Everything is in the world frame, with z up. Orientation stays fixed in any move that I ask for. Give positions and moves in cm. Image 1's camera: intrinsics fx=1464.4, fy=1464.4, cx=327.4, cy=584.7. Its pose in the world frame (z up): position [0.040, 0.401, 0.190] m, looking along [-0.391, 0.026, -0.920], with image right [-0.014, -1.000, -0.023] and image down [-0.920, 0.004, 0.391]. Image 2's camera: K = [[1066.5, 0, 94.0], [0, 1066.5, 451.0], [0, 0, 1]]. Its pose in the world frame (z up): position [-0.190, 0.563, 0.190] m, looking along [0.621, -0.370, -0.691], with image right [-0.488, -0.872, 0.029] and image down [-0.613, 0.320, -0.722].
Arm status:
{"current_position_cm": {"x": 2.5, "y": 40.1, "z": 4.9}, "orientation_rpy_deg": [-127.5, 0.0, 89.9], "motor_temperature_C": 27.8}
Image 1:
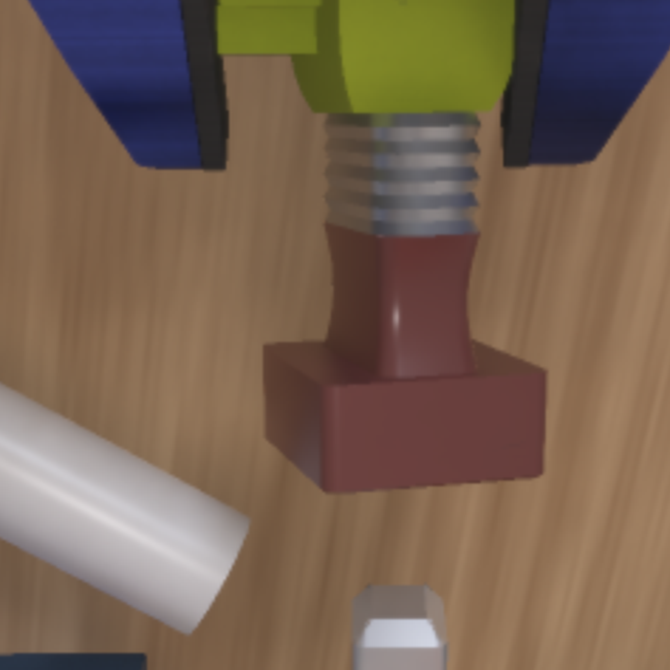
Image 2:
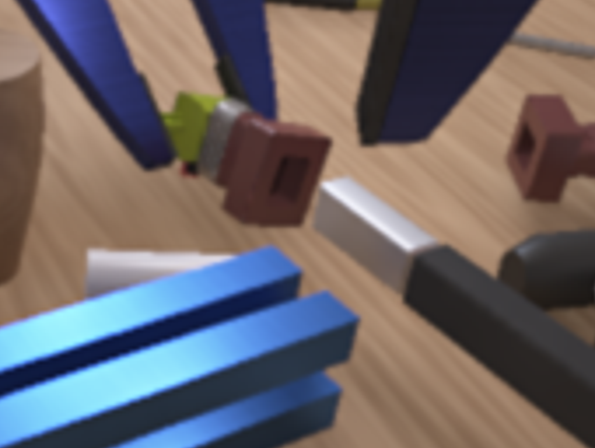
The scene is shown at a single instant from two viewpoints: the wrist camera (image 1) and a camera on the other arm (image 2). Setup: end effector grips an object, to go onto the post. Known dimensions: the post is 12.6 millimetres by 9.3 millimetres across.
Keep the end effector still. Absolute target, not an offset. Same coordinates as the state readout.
{"x": 2.5, "y": 40.1, "z": 4.9}
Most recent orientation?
[-127.5, 0.0, 89.9]
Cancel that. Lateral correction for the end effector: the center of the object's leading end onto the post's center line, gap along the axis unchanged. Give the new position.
{"x": 2.5, "y": 40.1, "z": 5.2}
